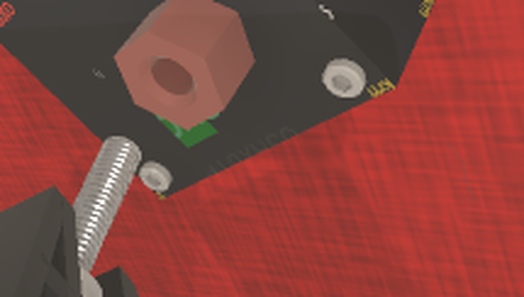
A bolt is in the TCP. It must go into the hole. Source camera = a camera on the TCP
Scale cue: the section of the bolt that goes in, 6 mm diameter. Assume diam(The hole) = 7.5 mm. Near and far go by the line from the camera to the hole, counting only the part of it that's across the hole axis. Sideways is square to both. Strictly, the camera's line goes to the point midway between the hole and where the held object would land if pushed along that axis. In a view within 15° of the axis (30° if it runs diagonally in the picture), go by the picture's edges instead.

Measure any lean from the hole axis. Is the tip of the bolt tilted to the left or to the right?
The tip is tilted to the left.
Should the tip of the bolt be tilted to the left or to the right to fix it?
The tip should be tilted to the right.
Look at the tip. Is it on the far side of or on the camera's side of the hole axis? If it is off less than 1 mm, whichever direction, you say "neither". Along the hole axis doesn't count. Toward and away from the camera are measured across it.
neither
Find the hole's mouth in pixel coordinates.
(167, 82)
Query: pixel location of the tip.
(122, 149)
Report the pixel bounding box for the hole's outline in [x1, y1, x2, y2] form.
[146, 63, 189, 101]
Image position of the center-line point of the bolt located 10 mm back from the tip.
(97, 202)
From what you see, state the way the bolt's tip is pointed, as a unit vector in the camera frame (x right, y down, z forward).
[0.30, -0.63, 0.71]
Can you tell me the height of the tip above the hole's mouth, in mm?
15
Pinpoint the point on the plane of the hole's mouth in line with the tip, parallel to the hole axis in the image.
(169, 86)
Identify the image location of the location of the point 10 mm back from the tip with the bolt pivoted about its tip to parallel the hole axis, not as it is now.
(86, 198)
